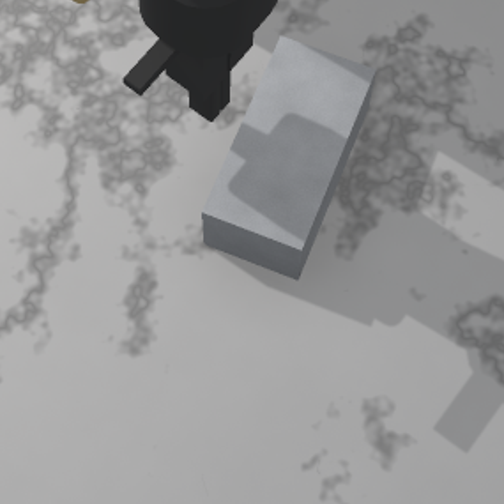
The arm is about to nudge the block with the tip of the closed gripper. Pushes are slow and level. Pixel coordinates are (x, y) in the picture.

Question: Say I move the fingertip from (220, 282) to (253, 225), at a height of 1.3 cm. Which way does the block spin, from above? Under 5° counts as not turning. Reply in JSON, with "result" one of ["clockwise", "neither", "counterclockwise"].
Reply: {"result": "neither"}
